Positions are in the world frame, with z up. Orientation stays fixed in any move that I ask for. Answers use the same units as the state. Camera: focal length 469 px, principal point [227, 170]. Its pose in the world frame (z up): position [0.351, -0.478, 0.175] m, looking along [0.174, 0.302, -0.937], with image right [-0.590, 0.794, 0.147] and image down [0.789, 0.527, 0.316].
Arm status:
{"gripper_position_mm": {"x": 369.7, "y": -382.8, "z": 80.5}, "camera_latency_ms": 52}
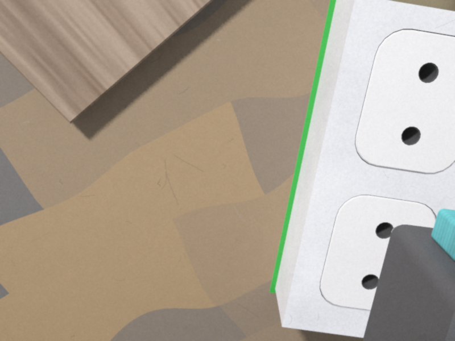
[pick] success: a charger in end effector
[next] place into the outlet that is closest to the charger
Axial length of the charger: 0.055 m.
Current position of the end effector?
{"x": 369.7, "y": -382.8, "z": 80.5}

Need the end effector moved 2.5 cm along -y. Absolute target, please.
{"x": 369.7, "y": -407.8, "z": 80.5}
